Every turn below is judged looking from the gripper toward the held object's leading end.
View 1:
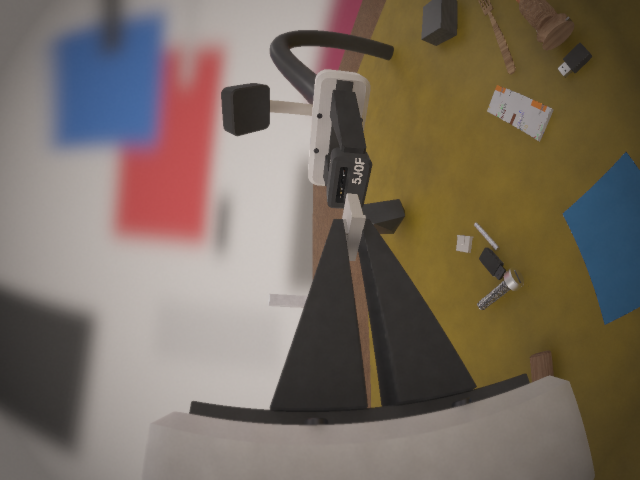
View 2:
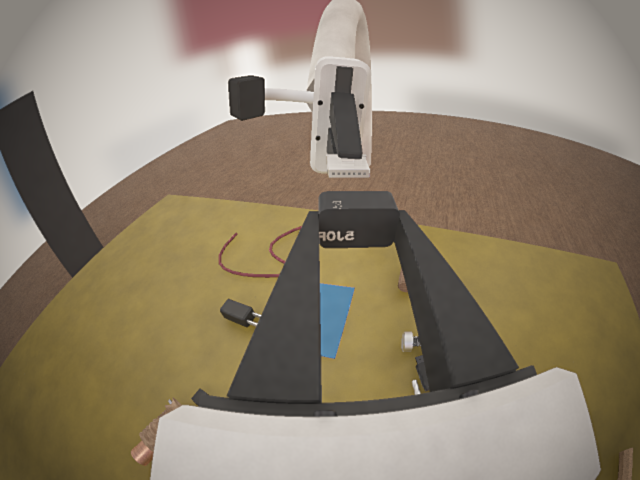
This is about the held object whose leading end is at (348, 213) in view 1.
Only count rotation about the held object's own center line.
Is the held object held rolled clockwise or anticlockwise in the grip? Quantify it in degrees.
clockwise, 4 deg
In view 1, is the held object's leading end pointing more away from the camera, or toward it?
away
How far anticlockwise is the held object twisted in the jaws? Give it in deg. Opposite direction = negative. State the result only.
-4
